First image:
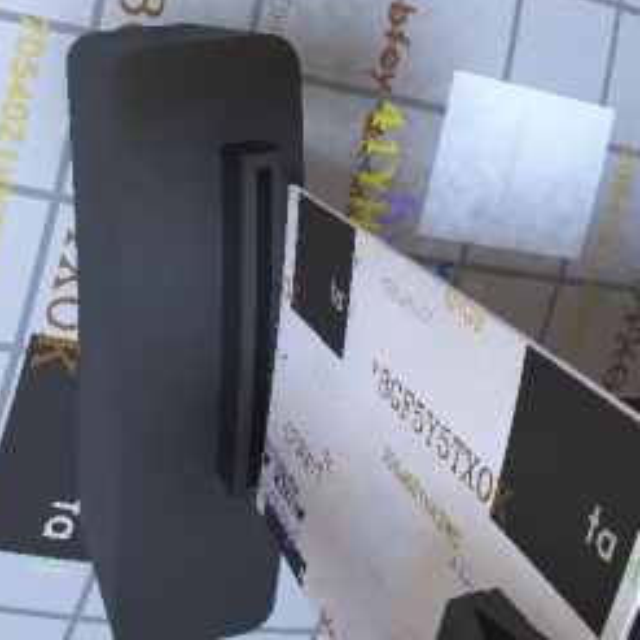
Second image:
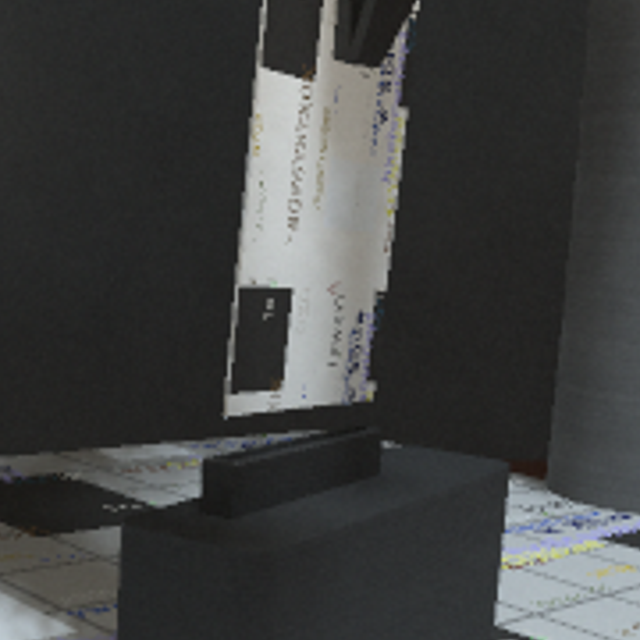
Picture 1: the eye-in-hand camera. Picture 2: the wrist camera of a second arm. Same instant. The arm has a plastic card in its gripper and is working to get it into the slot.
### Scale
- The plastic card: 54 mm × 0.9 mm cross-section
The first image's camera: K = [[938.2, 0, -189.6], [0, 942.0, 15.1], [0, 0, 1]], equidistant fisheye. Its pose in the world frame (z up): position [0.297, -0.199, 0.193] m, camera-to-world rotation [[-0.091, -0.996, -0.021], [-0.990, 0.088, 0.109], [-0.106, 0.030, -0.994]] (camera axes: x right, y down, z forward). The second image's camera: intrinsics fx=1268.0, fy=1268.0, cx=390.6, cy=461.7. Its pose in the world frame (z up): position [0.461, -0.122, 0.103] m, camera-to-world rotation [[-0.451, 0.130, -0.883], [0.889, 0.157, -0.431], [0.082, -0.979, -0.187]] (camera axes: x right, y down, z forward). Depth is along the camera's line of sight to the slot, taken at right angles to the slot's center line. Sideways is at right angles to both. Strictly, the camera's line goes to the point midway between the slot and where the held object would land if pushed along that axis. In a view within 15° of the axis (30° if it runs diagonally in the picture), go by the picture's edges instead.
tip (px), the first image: (278, 355)
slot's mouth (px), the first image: (262, 337)
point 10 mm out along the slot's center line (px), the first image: (284, 360)
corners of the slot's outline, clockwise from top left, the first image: (256, 168), (272, 166), (260, 484), (246, 487)
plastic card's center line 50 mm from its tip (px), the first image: (416, 526)
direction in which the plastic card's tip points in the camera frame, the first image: [0.14, -0.05, 0.99]
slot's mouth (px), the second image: (301, 441)
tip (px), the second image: (304, 407)
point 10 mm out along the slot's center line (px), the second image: (304, 393)
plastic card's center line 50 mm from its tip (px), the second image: (331, 160)
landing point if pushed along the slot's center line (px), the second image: (302, 441)
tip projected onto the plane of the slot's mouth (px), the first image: (262, 339)
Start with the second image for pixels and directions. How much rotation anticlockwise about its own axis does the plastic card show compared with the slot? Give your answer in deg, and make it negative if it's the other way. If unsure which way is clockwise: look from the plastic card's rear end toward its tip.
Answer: -3
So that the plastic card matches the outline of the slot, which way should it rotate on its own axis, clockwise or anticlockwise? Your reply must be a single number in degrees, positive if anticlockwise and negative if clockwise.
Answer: 3
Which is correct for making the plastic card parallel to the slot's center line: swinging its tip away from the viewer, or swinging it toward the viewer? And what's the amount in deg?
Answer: 0 degrees
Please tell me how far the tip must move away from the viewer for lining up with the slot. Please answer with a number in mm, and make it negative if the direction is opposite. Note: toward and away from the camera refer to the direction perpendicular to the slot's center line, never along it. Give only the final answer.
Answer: -0.2
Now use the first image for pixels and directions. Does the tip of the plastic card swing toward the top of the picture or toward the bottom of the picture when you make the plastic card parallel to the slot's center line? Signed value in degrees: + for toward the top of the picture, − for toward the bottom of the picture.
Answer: -2
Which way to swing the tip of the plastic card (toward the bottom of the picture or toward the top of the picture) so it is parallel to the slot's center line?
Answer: down
